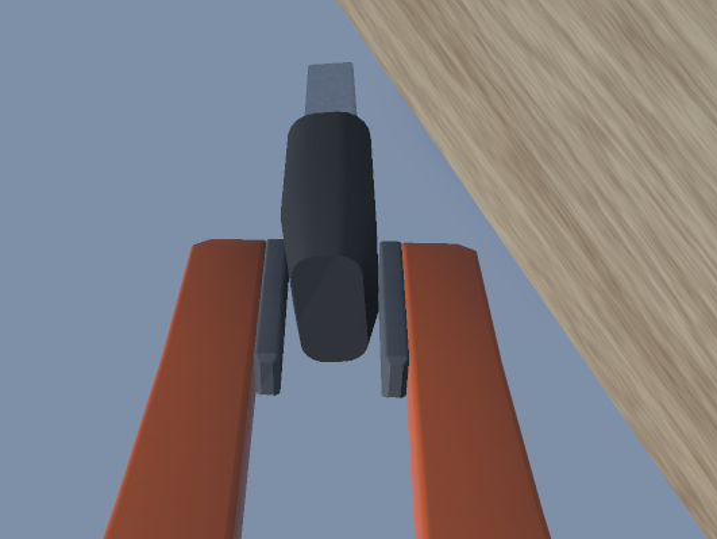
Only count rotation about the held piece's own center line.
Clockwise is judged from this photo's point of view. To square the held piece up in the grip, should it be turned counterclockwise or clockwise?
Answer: Clockwise
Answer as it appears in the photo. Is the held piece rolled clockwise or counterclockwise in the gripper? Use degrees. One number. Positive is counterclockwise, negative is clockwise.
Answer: 6
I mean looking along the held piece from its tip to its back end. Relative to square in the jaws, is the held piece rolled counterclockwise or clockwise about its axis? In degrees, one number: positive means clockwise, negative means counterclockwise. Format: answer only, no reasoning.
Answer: 6
